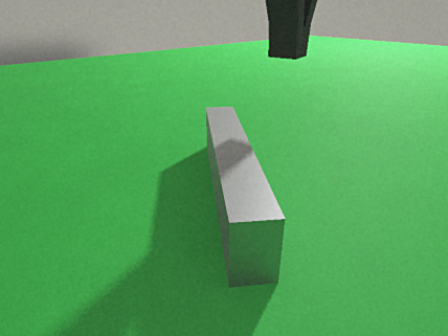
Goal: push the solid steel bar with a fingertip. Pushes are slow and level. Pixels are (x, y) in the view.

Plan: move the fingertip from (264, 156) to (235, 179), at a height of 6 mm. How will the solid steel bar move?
It slides, and turns counterclockwise by about 15° (seen from above).
